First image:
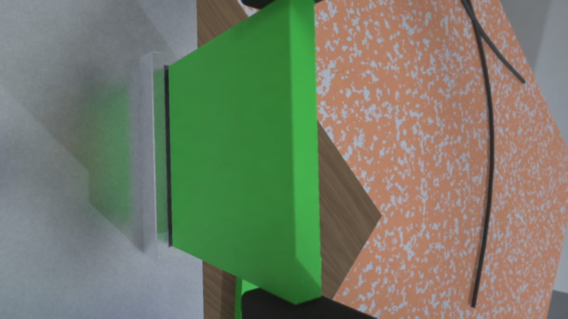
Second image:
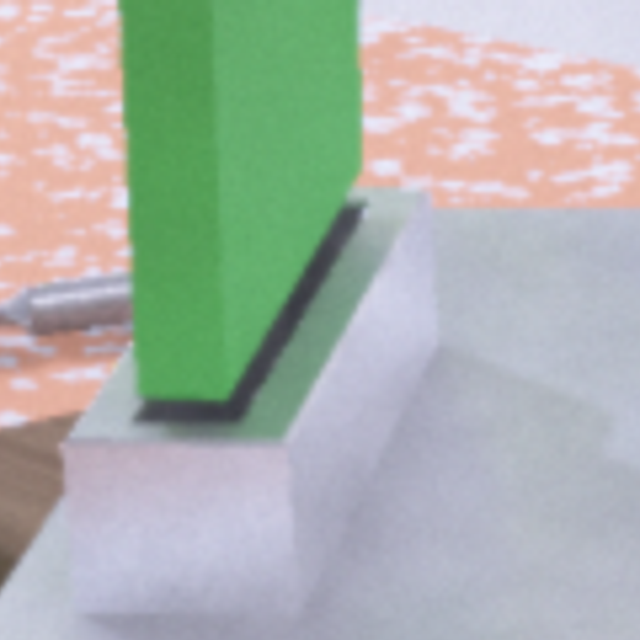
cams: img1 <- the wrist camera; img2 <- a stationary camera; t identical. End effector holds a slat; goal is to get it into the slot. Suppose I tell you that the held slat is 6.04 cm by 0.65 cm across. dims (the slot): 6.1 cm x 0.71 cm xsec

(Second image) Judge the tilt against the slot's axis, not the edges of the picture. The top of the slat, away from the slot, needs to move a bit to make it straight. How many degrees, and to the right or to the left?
2° to the left
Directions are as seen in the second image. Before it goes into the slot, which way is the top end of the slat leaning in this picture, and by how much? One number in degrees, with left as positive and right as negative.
-2°
